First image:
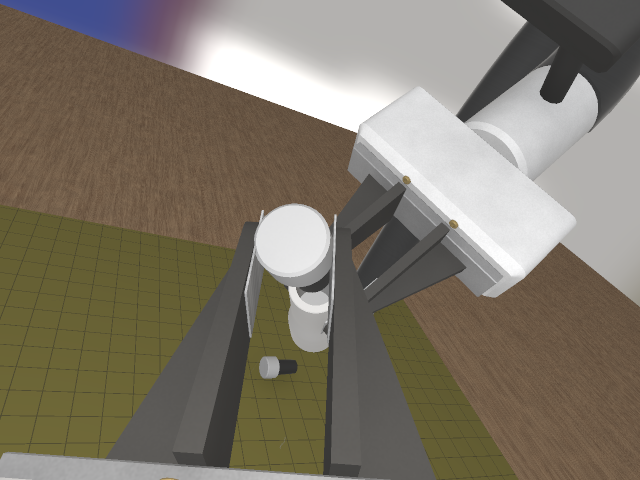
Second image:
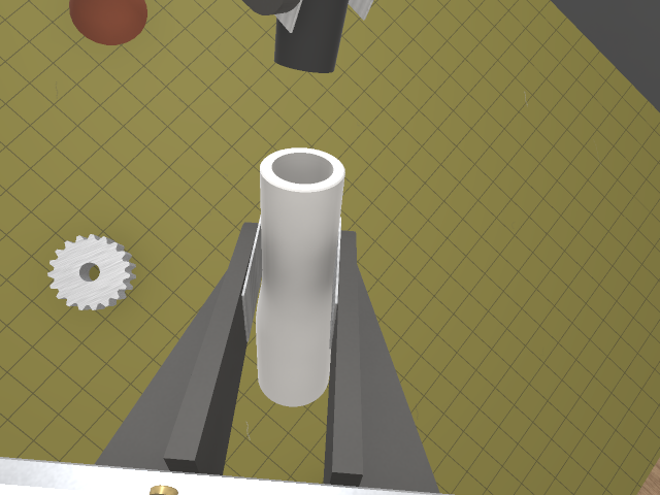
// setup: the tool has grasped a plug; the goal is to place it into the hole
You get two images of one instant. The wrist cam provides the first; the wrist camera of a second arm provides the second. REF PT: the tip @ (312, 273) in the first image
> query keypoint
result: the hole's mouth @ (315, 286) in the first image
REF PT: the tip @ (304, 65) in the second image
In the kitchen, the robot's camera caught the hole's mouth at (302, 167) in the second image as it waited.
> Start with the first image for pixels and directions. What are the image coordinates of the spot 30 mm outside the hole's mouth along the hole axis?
(317, 263)
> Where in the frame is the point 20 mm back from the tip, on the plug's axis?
(302, 257)
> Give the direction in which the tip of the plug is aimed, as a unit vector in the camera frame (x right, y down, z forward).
[0.16, 0.33, 0.93]
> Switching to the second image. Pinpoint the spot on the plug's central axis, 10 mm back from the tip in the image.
(310, 20)
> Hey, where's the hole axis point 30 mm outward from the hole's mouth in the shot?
(307, 56)
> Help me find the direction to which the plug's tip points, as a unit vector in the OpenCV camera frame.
[-0.16, 0.84, 0.52]
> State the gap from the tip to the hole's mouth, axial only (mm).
26.8
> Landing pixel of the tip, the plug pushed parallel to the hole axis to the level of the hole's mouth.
(300, 161)
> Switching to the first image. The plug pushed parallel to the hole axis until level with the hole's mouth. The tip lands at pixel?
(311, 292)
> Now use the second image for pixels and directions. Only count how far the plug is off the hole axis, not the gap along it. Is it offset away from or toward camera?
Away
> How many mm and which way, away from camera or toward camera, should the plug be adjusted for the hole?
3.1 mm toward the camera.
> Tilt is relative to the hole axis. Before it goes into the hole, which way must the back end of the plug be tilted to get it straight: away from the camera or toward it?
The back end must be tilted 8° toward the camera.
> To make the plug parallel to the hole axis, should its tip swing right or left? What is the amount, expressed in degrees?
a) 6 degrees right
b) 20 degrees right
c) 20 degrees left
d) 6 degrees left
a
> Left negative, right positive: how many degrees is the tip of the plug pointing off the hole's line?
-6°
